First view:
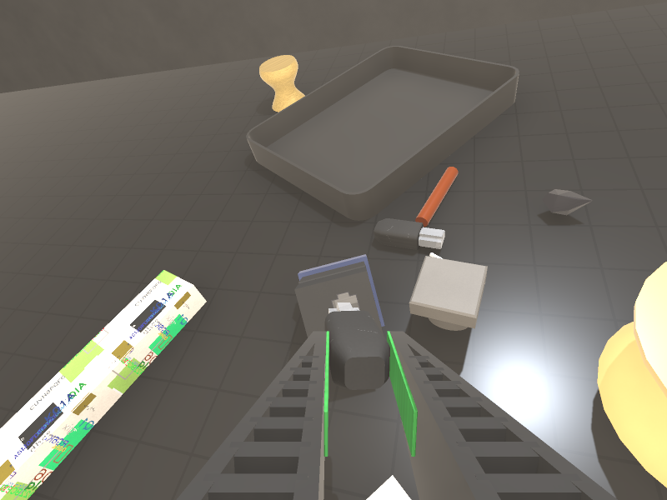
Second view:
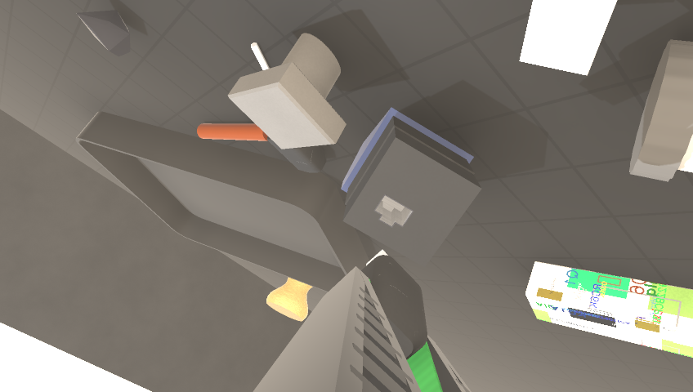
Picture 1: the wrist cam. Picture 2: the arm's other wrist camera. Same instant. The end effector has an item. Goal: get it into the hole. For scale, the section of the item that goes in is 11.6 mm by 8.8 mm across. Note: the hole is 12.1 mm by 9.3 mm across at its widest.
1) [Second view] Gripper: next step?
Tilt the item's rear end 9.0° to the far side, pivoting on its leading end. Twist it 15.0° counterclockwise, as seen from its rear end. Shift the item 2.7 mm right and 3.5 mm to the near side. Then guide it straight in.
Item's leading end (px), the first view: (343, 315)
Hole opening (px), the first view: (345, 304)
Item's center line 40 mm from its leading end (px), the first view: (360, 361)
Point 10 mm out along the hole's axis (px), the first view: (345, 309)
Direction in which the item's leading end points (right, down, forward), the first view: [-0.09, -0.16, 0.98]
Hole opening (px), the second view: (393, 210)
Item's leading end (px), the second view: (387, 269)
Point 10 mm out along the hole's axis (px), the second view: (394, 220)
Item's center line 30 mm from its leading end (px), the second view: (385, 310)
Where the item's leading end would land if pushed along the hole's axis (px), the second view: (386, 219)
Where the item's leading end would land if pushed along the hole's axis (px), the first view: (343, 295)

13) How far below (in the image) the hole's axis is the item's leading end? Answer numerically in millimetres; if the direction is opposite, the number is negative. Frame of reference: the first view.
-4.4

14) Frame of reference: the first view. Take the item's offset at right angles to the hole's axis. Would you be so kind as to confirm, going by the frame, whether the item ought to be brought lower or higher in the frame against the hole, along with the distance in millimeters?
Lower, 4.4 mm
